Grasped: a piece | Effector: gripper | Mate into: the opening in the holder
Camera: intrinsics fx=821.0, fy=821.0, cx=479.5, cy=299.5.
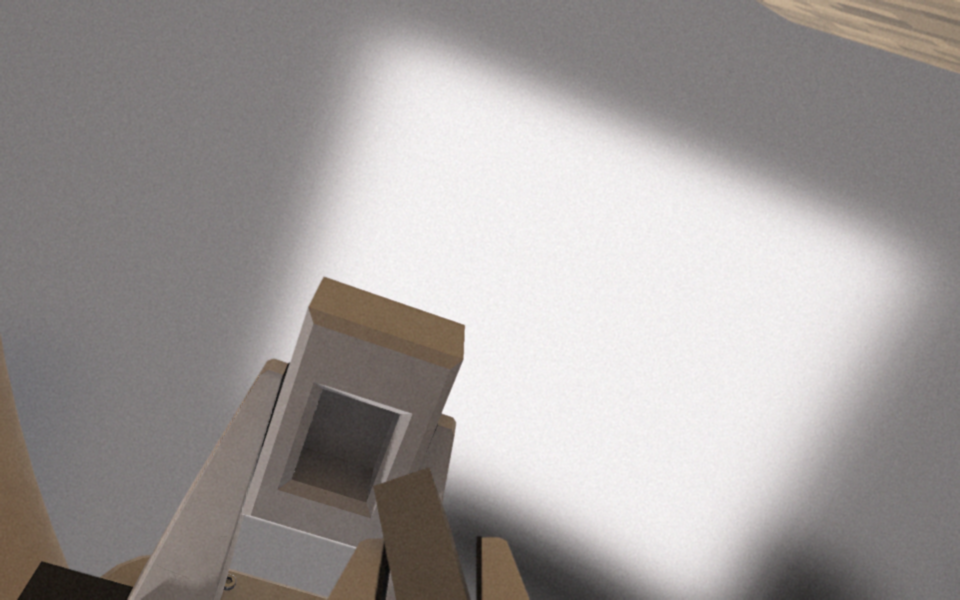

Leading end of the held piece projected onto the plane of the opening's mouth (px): (417, 464)
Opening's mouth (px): (343, 452)

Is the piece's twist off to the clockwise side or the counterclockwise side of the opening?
counterclockwise

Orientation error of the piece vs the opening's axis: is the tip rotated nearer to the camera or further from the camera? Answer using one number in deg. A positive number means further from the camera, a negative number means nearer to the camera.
-10

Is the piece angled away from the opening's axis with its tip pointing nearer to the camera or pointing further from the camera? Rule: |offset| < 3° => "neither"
Nearer

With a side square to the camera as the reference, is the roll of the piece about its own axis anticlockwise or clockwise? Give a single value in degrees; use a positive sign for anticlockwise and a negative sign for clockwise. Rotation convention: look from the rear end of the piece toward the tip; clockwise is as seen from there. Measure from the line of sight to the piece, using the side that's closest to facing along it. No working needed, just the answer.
5
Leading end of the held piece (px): (412, 504)
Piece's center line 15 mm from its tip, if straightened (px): (405, 557)

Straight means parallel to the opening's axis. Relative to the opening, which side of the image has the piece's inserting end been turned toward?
Left

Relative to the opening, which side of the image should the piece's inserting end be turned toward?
Right

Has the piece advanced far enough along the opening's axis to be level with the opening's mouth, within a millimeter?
No
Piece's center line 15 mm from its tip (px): (428, 569)

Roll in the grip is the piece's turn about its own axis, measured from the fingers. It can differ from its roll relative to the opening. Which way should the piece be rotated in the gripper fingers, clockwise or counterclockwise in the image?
Clockwise

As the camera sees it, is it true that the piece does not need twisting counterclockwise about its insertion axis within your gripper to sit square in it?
Yes
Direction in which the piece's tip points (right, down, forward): [-0.25, -0.56, 0.79]
